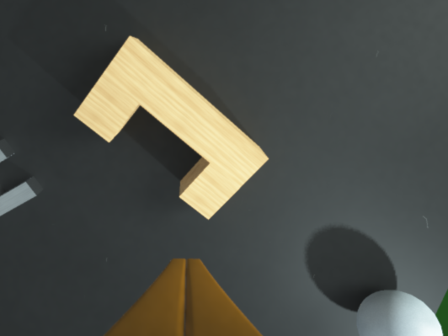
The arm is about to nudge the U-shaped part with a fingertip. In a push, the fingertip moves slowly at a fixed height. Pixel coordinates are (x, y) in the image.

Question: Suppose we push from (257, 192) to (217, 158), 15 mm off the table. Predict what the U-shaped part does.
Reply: It slides along with almost no turn.
